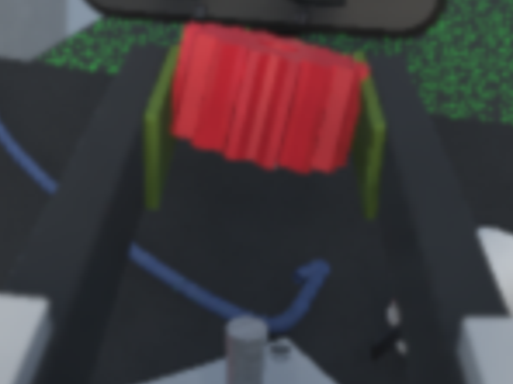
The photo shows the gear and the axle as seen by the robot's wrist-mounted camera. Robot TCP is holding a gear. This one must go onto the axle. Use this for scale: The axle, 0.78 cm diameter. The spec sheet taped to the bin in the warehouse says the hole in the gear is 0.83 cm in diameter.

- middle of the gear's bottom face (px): [255, 141]
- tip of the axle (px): [247, 328]
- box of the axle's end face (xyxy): [227, 317, 266, 339]
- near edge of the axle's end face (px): [246, 339]
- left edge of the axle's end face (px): [227, 327]
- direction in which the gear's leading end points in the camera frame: [-0.22, 0.97, 0.04]
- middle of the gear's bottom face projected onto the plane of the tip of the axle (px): [247, 315]
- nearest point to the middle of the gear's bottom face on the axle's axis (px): [254, 151]
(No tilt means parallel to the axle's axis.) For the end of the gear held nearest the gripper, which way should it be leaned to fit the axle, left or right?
left
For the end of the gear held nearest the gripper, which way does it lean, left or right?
right
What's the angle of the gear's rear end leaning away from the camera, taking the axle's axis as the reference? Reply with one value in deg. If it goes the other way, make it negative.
11
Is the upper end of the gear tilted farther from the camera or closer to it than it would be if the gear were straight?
farther
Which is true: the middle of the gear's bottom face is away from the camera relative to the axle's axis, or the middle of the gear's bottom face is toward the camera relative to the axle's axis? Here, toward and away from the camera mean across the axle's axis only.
away
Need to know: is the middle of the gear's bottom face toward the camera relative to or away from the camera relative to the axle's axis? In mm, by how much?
away, 5 mm
